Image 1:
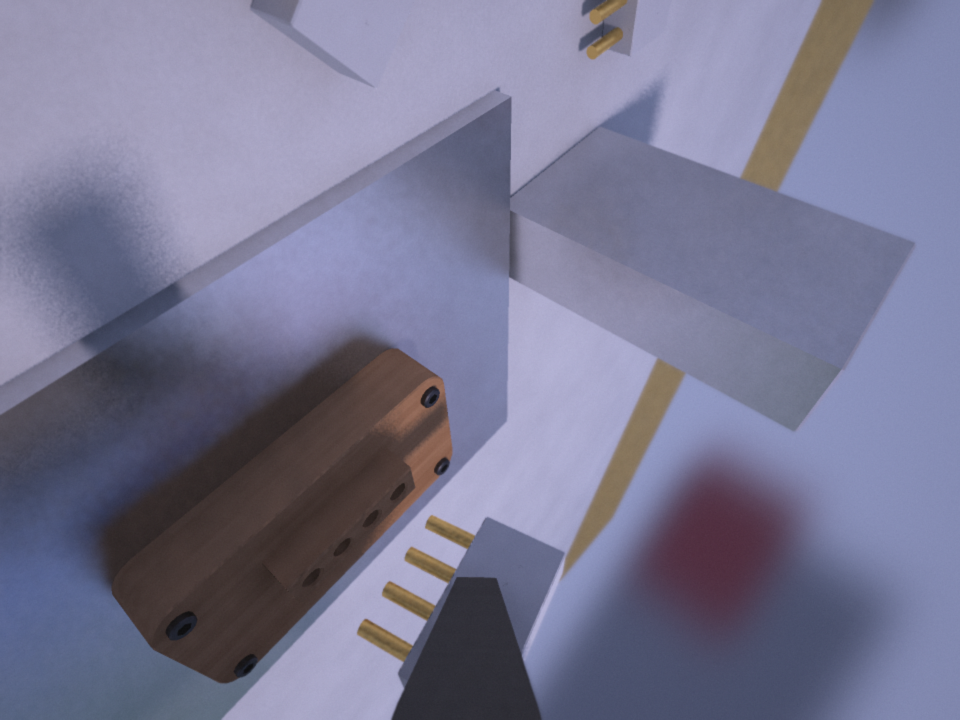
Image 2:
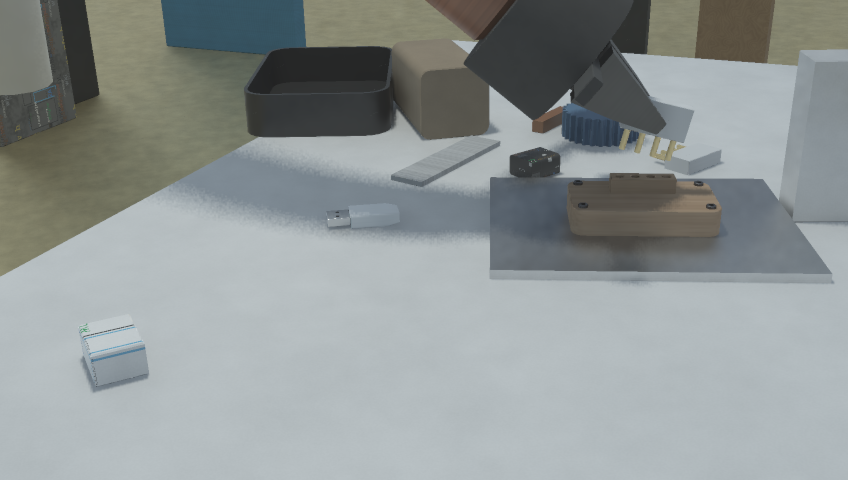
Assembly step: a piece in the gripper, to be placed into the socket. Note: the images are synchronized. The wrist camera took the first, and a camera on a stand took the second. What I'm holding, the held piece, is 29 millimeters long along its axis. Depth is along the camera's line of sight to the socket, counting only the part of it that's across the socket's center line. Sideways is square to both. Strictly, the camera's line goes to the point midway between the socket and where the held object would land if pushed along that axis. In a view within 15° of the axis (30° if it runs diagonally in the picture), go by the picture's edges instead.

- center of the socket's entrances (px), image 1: (358, 533)
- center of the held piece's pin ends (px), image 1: (397, 570)
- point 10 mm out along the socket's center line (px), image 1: (391, 564)
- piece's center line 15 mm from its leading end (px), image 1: (463, 605)
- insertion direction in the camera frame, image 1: [-0.76, -0.49, 0.43]
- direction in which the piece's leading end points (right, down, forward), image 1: [-0.88, -0.32, 0.34]
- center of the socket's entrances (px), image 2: (642, 176)
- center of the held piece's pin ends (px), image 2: (644, 154)
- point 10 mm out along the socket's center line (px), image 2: (644, 157)
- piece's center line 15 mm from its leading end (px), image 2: (653, 126)
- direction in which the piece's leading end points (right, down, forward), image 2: [-0.21, 0.90, 0.37]
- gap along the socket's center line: 11.9 mm
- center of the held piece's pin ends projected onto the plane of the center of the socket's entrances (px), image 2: (642, 176)
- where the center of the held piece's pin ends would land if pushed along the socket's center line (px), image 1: (357, 534)
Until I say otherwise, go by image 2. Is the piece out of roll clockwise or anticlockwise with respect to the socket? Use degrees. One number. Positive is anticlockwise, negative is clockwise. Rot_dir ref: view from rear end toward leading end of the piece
-4
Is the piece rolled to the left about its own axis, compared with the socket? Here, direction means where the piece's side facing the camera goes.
yes
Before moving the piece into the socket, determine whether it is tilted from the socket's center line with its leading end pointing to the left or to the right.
left
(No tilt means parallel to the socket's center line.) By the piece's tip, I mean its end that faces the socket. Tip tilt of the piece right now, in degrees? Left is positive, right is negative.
+12°
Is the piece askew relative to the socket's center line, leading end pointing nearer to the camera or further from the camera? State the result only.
nearer
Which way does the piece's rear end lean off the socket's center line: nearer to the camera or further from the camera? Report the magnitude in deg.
further, 4°
